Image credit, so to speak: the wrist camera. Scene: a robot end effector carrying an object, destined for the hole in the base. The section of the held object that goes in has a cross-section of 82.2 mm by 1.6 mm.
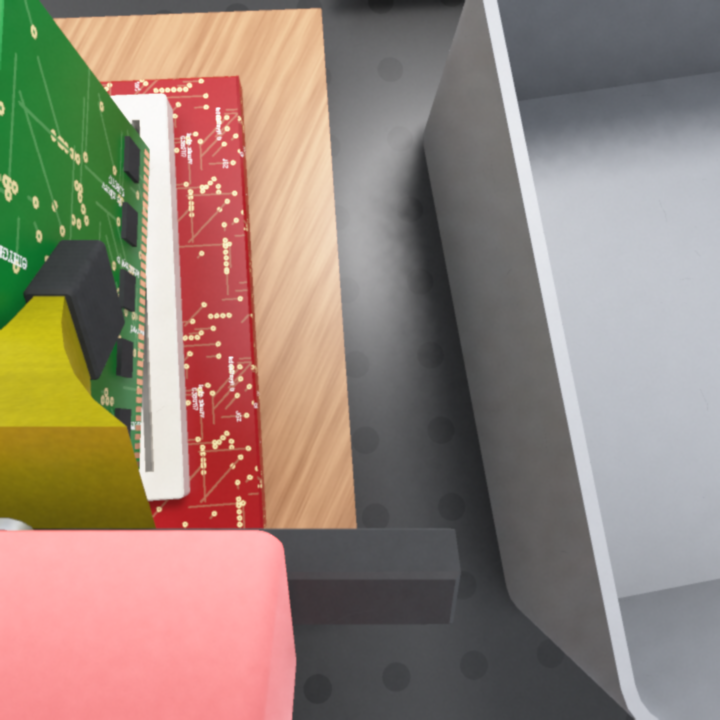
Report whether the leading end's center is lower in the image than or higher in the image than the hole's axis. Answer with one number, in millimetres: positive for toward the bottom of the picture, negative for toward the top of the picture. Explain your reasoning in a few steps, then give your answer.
Leading end at (141, 325), hole at (142, 291)
Gap along the axis ≈ 2.8 mm
Pushed straight in, it lands at (144, 327)
Its miss has a component of 35.9 px toward the bottom of the picture
Scale that way ≈ 4.3 px/mm
Offset = 35.9 / 4.3 = 8.3 mm
Final answer: +8.3
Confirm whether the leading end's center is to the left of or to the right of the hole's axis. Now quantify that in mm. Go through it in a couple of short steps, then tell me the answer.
Leading end at (141, 325), hole at (142, 291)
Gap along the axis ≈ 2.8 mm
Pushed straight in, it lands at (144, 327)
Its miss has a component of 3.1 px right
Scale that way ≈ 4.41 px/mm
Offset = 3.1 / 4.41 = 0.7 mm
Final answer: right, 0.7 mm
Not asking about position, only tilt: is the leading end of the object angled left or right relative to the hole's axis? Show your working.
Leading end at (141, 325)
50 mm back along its center line: (36, 274)
If it were straight, that would be at (51, 276)
The difference has a component of 14.7 px left
At about 6.68 px/mm, that's 14.7 / 6.68 = 2.2 mm
Its tail end leans asin(2.2 / 50) = 3° that way, so its leading end points right
Final answer: right
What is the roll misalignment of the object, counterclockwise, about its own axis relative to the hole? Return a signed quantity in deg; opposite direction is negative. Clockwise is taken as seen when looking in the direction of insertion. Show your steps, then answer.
Across its leading end, its midline runs from (135, 502) to (146, 157)
Matched to the hole, that would run from (147, 501) to (134, 158)
So it's rolled about 4° clockwise
Final answer: -4
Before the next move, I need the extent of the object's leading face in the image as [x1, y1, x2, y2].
[131, 157, 150, 502]
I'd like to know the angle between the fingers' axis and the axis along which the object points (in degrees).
44°
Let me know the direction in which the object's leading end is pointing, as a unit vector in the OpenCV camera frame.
[0.00, 0.10, 0.99]
